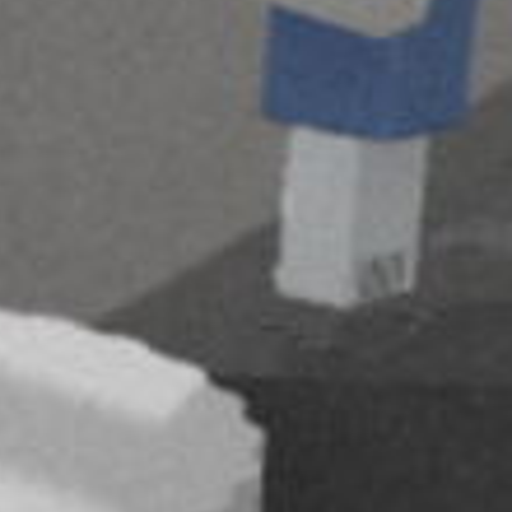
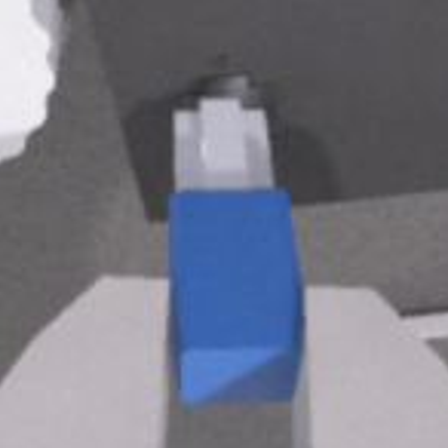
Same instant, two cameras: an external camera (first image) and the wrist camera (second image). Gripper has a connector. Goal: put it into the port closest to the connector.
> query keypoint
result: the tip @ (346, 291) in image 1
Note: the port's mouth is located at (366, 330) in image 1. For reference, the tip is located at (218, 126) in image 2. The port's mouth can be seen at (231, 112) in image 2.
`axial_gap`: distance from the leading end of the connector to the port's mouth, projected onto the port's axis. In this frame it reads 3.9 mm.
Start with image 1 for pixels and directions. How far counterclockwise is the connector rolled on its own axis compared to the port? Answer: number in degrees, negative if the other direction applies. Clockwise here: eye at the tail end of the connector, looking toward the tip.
-11

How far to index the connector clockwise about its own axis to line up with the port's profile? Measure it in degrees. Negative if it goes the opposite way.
-11

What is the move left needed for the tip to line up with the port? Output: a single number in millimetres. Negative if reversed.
-1.5

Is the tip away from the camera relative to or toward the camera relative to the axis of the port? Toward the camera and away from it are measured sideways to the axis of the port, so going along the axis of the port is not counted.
toward

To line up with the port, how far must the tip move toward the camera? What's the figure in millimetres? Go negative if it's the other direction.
-1.2

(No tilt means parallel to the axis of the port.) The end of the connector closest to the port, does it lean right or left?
It leans left.

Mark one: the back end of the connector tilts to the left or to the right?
right

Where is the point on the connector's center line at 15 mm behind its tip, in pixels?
(362, 121)

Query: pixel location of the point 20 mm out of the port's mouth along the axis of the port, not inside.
(350, 104)

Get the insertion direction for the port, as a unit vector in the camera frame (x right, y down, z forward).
[0.10, 0.98, 0.20]

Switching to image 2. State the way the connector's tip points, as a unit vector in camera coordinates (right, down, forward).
[-0.03, -0.68, 0.74]

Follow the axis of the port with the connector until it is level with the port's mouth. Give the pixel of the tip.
(218, 108)

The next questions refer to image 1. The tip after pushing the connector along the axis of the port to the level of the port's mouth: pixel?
(349, 334)

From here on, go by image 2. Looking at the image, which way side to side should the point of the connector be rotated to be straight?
Right

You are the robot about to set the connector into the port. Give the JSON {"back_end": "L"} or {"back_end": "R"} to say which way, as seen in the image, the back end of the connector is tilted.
{"back_end": "R"}
